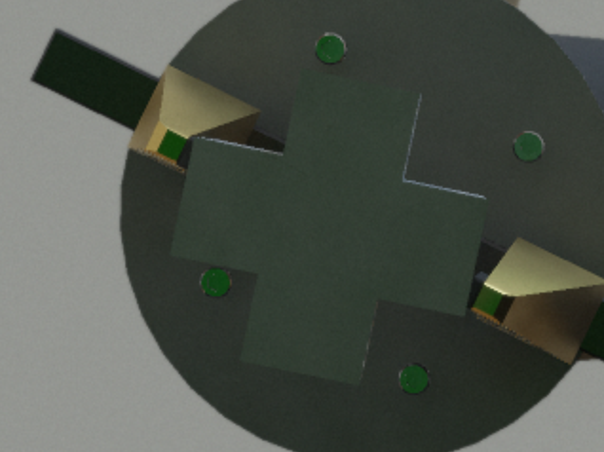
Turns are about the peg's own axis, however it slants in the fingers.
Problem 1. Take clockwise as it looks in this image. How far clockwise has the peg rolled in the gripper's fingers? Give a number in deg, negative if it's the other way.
-14
